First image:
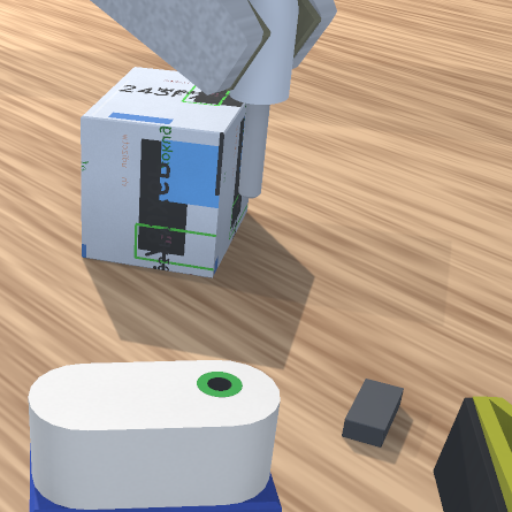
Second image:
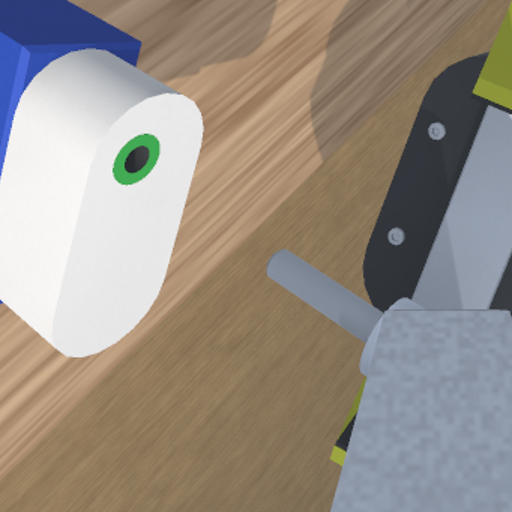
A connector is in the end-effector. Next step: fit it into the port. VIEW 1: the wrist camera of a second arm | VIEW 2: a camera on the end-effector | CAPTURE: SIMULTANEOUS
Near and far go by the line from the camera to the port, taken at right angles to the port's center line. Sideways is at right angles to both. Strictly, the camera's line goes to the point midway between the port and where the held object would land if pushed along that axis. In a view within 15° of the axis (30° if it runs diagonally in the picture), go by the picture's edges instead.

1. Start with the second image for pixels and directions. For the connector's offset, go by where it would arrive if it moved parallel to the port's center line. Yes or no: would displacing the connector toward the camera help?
No
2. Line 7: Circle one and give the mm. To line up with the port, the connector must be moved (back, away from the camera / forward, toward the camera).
Back, away from the camera, 8.8 mm
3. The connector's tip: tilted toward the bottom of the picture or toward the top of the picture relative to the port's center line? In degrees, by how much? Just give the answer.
0°
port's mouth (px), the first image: (219, 384)
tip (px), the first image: (249, 195)
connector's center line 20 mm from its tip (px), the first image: (260, 82)
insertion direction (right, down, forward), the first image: [0.00, 0.81, 0.59]
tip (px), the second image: (274, 260)
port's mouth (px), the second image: (137, 159)
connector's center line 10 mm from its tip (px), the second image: (334, 300)
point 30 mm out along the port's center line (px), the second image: (275, 250)
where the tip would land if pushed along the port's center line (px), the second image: (99, 144)
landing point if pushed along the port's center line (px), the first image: (232, 361)
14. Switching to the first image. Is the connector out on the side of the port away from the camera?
Yes
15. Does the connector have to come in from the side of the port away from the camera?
Yes
